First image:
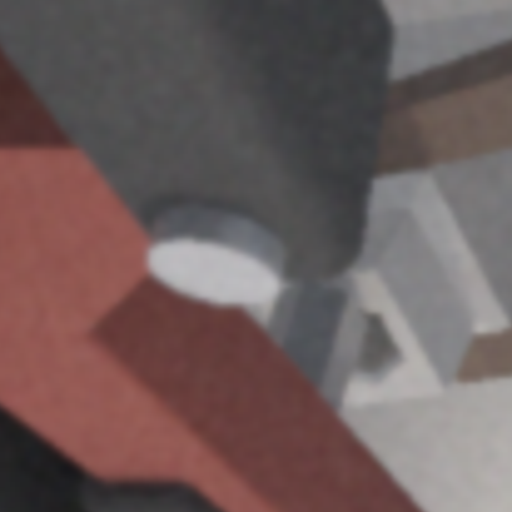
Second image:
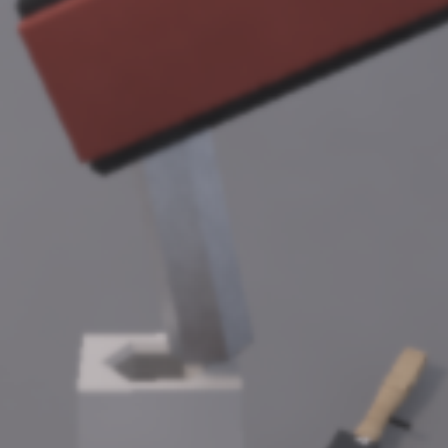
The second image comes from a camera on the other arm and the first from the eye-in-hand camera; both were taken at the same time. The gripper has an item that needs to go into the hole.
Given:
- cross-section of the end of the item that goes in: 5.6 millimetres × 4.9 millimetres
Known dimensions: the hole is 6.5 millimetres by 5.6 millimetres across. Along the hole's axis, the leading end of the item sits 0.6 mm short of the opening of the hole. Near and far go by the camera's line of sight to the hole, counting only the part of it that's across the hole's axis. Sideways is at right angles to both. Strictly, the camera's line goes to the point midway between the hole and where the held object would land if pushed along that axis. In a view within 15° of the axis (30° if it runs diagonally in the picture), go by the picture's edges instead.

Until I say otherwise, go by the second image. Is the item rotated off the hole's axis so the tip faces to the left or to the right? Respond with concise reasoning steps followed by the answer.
Tip at (212, 351)
10 mm back along its center line: (181, 201)
If it were straight, that would be at (211, 198)
The difference has a component of 29.7 px to the left
At about 15.43 px/mm, that's 29.7 / 15.43 = 1.9 mm
Its tail end leans asin(1.9 / 10) = 11° that way, so its tip points to the right
Answer: right
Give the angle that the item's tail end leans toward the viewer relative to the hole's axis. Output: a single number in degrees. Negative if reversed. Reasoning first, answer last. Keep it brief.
If it were straight, the item would be seen about 69° from end-on
It's seen about 70° from end-on
Its tail end leans 70 - 69 = 1° away from the viewer, so its tip points toward the viewer
Answer: -1
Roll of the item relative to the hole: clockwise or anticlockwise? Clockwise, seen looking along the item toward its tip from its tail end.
clockwise
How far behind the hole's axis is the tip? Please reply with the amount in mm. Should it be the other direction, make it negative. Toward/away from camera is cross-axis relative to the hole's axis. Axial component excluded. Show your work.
The second image: tip at (212, 351), hole at (159, 360)
The first image: tip at (323, 304), hole at (349, 341)
Let g be the gap along the axis, d the offset away from the second image's camera, and s the offset to the right in the second image
s ≈ 3.5 mm
In the second image it looks 0.5 mm out along the axis: 0.93 g + 0.37 d - 0.01 s = 0.5
In the first image it looks -2.4 mm across the axis (right is positive): -0.7 d - 0.72 s = -2.4
Solving: g = 0.6 mm, d = -0.2 mm
Answer: -0.2
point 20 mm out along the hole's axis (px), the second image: (155, 54)
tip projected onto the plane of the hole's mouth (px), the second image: (212, 360)
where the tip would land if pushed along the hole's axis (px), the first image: (326, 299)
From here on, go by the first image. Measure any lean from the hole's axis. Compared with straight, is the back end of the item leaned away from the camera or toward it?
Away from the camera
